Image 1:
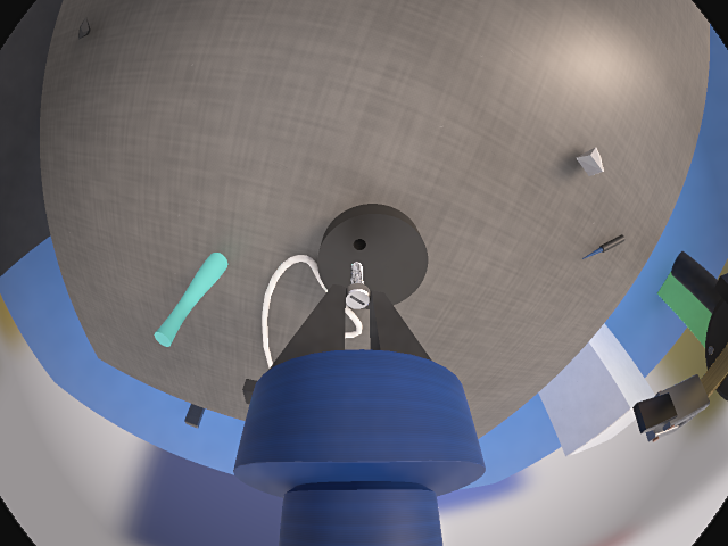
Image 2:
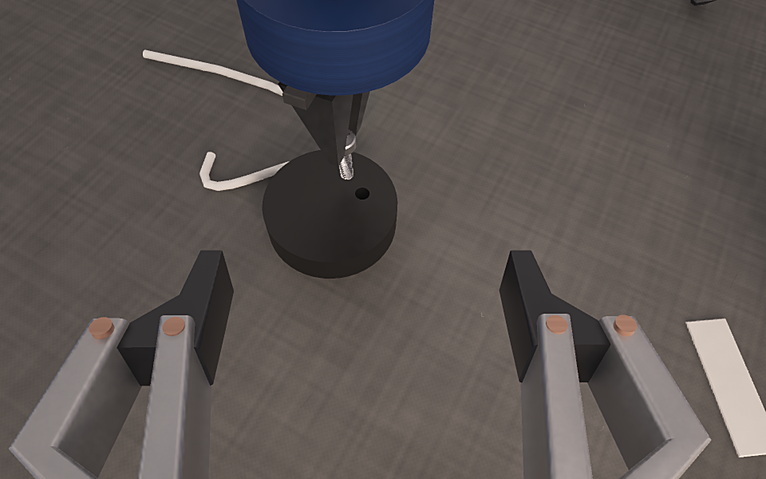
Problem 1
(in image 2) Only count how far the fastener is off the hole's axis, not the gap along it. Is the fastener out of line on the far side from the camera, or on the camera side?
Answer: On the far side from the camera, 4.4 mm.
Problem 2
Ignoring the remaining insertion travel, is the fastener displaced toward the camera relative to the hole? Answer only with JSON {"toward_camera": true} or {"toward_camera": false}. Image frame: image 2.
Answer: {"toward_camera": false}
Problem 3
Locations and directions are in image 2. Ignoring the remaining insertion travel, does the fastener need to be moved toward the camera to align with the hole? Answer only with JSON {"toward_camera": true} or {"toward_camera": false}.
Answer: {"toward_camera": true}
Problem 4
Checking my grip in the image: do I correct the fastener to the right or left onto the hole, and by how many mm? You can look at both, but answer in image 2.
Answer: Right, 8.8 mm
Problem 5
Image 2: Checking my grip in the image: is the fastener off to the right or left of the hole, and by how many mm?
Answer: Left, 8.8 mm
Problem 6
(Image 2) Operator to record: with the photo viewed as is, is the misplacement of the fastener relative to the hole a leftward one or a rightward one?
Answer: Leftward
